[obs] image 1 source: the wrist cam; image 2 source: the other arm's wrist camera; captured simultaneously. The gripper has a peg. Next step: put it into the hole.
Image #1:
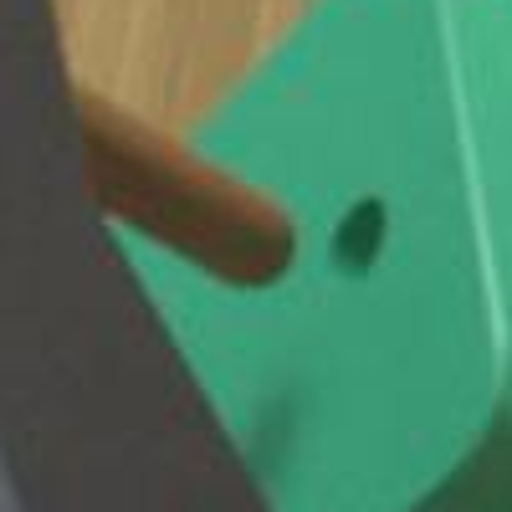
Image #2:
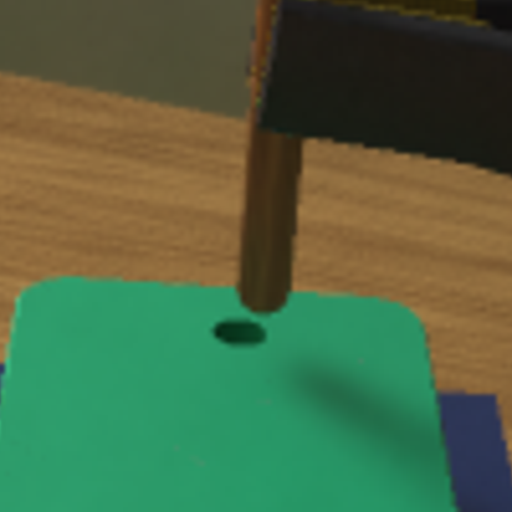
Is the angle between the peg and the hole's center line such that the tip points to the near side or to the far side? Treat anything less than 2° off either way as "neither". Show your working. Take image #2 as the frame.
If it were straight, the peg would be seen about 61° from end-on
It's seen about 66° from end-on
Its tail end leans 66 - 61 = 5° to the far side, so its tip points to the near side
Answer: Near side
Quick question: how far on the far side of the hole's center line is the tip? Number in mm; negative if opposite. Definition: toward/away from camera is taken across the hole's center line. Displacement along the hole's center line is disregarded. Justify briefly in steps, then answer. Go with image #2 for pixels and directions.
Image #2: tip at (261, 312), hole at (239, 332)
Image #1: tip at (285, 262), hole at (356, 242)
Let g be the gap along the axis, d the offset away from image #2's camera, and s the offset to the right in image #2
s ≈ 2.4 mm
In image #2 it looks 2.6 mm out along the axis: 0.87 g + 0.49 d = 2.6
In image #1 it looks 3.7 mm out along the axis: 0.88 g - 0.31 d - 0.35 s = 3.7
Solving: g = 4.3 mm, d = -2.4 mm
Answer: -2.4
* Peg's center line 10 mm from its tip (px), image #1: (166, 191)
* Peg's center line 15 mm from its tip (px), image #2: (271, 193)
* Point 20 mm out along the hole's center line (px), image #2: (253, 182)
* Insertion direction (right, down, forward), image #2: [-0.11, 0.86, 0.49]
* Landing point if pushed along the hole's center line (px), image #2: (258, 343)
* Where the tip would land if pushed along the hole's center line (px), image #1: (337, 288)
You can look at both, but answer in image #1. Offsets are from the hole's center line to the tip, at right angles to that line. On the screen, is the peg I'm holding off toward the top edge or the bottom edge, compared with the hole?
bottom
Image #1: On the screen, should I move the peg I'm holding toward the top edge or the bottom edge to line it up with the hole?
top
